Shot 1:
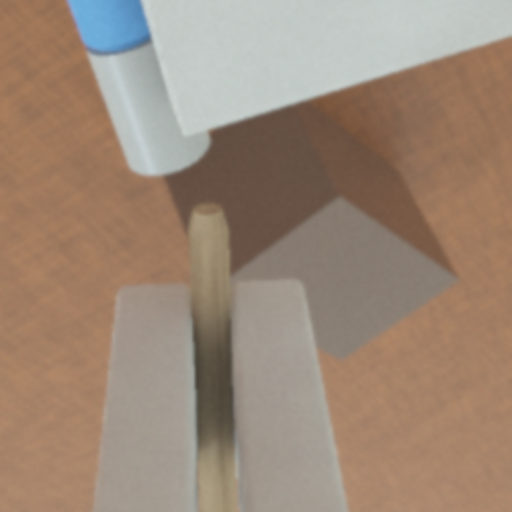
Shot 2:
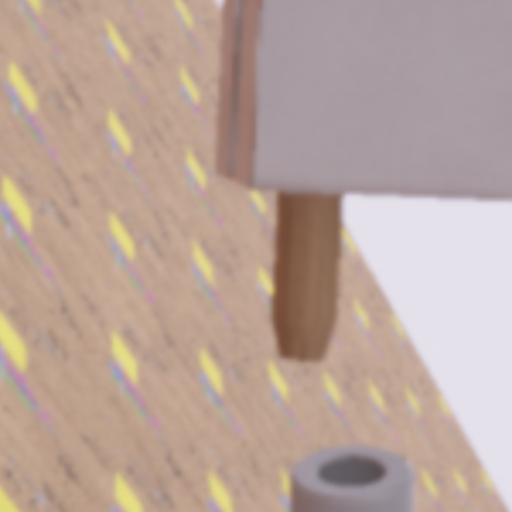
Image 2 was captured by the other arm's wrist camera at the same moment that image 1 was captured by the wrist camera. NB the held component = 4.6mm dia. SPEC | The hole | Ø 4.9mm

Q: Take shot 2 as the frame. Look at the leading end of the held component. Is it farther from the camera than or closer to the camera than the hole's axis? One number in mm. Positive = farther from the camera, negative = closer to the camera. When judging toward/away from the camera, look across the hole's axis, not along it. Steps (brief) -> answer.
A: Shot 2: tip at (302, 358), hole at (351, 470)
Shot 1: tip at (207, 209), hole at (170, 154)
Let g be the gap along the axis, d the offset away from shot 2's camera, and s the offset to the right in shot 2
s ≈ -3.3 mm
In shot 2 it looks 7.9 mm out along the axis: 0.9 g + 0.44 d + 0.01 s = 7.9
In shot 1 it looks 1.9 mm across the axis (right is positive): -1.0 d - 0.01 s = 1.9
Solving: g = 9.7 mm, d = -1.9 mm
=> -1.9
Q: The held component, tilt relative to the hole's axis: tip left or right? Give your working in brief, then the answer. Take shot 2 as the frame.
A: Tip at (302, 358)
10 mm back along its center line: (309, 214)
If it were straight, that would be at (297, 222)
The difference has a component of 12.0 px right
At about 14.62 px/mm, that's 12.0 / 14.62 = 0.8 mm
Its tail end leans asin(0.8 / 10) = 5° that way, so its tip points left
=> Left
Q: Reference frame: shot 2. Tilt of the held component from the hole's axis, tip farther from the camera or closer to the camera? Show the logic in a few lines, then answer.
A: If it were straight, the held component would be seen about 67° from end-on
It's seen about 82° from end-on
Its tail end leans 82 - 67 = 15° farther from the camera, so its tip points closer to the camera
=> Closer
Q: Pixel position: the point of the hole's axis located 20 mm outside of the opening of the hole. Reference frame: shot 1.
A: (221, 301)
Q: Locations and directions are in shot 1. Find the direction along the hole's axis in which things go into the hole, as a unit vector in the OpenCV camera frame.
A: [-0.29, -0.84, -0.45]
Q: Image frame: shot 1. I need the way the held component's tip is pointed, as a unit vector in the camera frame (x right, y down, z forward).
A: [-0.04, -0.93, -0.36]
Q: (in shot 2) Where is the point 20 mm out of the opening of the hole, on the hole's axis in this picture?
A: (345, 208)
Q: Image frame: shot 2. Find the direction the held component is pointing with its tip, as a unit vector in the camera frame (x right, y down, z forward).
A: [-0.05, 0.99, 0.12]
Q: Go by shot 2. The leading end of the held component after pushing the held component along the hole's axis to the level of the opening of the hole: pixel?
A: (306, 483)
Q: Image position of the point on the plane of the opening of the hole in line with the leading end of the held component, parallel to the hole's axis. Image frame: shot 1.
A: (182, 136)
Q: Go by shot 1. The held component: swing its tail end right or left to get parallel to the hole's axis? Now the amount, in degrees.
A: Right, 15 deg
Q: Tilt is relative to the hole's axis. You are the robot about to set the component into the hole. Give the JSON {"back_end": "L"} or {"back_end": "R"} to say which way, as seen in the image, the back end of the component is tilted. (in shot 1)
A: {"back_end": "L"}
